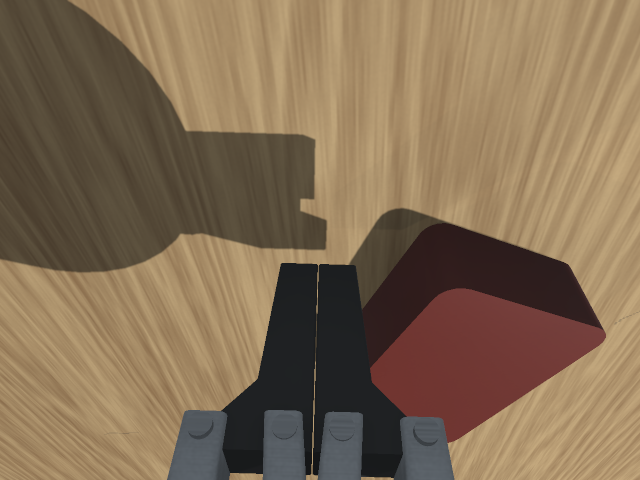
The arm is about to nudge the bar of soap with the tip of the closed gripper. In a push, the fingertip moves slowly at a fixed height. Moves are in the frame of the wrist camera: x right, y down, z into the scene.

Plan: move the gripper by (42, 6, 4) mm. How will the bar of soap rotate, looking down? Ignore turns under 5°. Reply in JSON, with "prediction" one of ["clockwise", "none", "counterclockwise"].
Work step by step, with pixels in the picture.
The push goes from (317, 279) to (472, 299).
In the picture, it goes mostly right.
The center of mass is at (441, 350). Projected to the push's height, it's at (442, 356).
The push's line passes above the center of mass.
Pushing right, above the center of mass, turns it clockwise.
Answer: {"prediction": "clockwise"}
